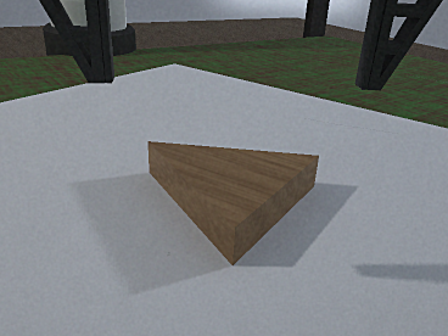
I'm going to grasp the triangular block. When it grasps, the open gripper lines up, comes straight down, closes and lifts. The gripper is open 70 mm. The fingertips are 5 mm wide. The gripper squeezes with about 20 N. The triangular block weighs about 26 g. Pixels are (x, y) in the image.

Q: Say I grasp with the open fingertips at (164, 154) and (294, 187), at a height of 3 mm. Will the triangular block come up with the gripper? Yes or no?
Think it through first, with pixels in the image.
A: Way in: a finger hits the triangular block at (299, 161).
Answer: No
